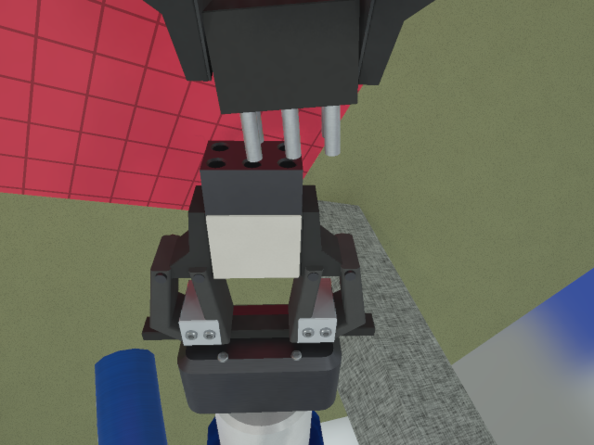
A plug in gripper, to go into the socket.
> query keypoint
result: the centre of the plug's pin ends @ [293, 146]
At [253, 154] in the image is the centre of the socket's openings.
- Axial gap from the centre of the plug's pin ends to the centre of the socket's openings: 8.3 mm
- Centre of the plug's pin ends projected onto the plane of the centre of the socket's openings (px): [292, 169]
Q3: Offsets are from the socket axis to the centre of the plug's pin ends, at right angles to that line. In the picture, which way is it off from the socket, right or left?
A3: right
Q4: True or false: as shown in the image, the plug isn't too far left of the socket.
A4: True
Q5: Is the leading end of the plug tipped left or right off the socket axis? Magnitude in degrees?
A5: 6° right
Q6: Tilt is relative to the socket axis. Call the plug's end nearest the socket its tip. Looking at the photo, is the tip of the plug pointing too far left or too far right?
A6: It's pointing too far right.
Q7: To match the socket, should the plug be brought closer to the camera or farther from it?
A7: Farther
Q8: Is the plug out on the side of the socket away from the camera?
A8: No
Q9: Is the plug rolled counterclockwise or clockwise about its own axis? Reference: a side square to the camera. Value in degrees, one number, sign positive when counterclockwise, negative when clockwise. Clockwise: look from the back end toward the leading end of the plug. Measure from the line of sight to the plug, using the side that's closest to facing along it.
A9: -1
